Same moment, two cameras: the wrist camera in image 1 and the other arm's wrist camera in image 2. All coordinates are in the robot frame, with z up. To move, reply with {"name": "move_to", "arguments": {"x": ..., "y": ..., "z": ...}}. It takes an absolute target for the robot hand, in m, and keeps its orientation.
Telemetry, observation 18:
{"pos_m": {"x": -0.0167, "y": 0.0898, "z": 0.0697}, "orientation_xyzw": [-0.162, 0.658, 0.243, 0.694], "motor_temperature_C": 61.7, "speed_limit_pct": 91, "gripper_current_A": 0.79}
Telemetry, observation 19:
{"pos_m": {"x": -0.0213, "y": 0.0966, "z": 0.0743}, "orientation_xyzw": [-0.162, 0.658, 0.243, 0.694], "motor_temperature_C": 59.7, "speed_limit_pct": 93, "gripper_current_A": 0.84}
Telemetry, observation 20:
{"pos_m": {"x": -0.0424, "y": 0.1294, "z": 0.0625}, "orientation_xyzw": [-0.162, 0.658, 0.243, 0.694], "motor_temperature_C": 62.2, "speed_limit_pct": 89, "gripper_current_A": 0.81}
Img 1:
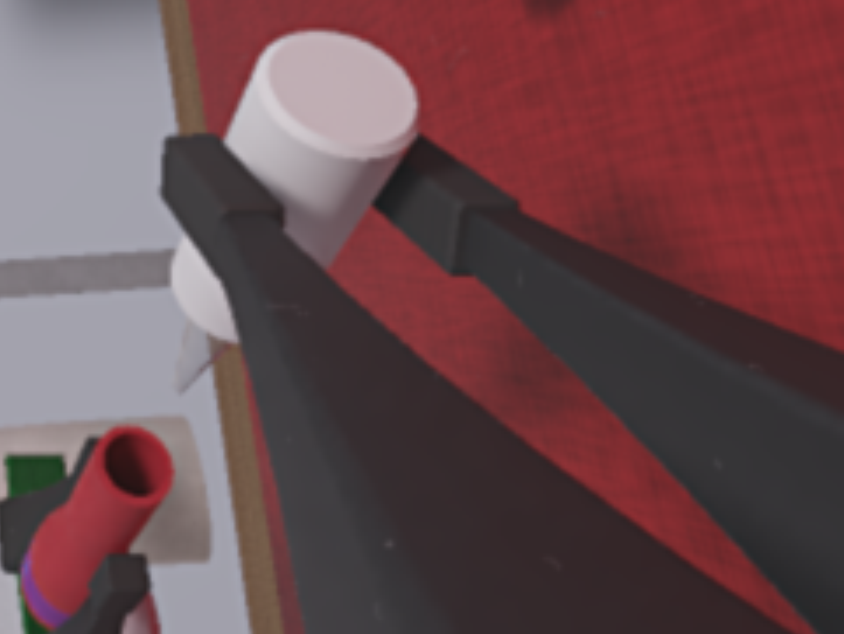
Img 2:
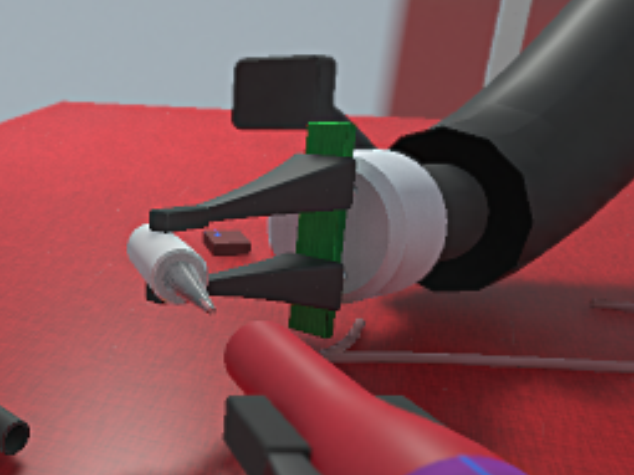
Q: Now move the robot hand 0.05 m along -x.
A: {"name": "move_to", "arguments": {"x": -0.0924, "y": 0.1294, "z": 0.0625}}

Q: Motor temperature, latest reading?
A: 62.2 C

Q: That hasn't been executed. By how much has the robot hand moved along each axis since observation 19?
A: {"x": -0.0211, "y": 0.0328, "z": -0.0118}
